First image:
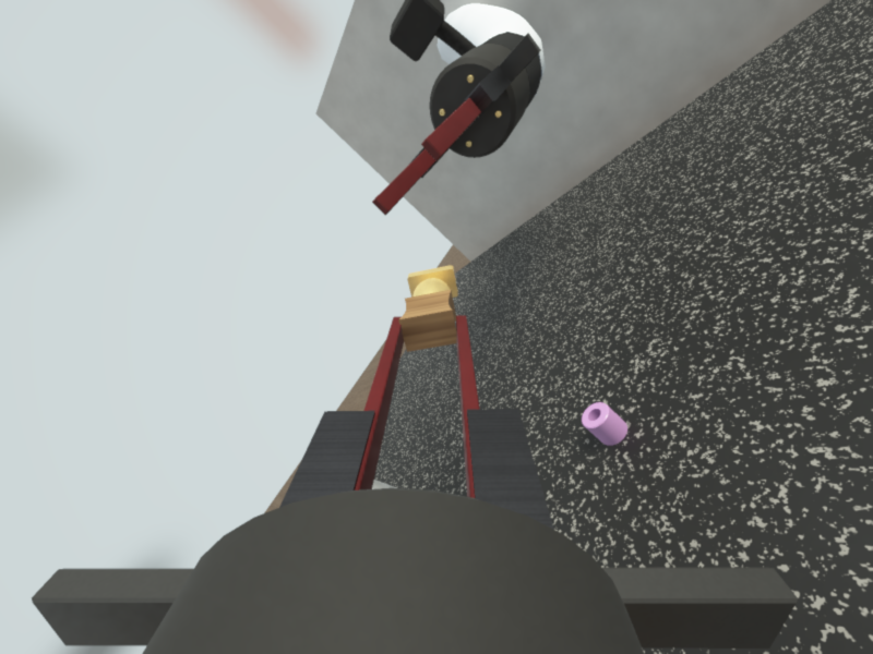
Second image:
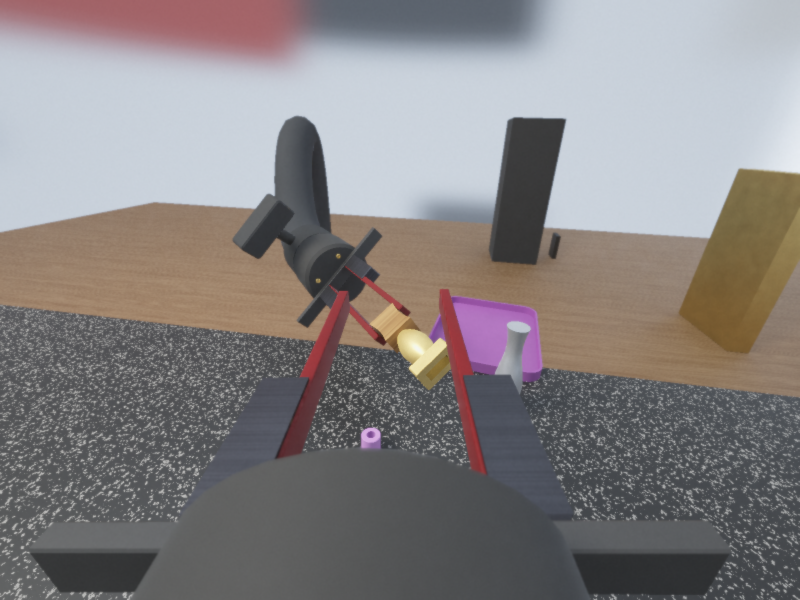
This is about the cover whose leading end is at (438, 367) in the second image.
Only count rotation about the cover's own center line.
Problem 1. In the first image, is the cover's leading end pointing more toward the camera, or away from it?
Away

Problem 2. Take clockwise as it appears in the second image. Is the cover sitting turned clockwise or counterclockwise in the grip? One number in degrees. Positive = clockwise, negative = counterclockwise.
10

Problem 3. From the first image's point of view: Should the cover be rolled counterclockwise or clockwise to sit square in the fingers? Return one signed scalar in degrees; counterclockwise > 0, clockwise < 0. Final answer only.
-10

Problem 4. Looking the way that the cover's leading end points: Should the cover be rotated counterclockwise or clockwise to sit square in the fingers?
Clockwise

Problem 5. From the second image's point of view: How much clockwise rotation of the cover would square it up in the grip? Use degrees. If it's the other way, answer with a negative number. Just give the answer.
-10
